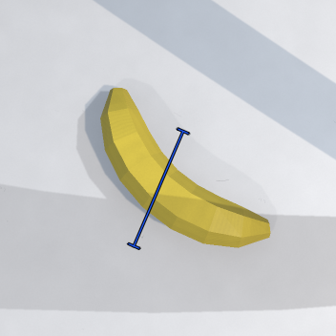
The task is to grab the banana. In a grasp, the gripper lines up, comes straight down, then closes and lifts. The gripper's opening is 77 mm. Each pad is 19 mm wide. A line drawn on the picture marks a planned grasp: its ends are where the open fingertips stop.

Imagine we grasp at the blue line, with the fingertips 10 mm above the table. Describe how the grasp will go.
It's held firmly, and lifts cleanly.
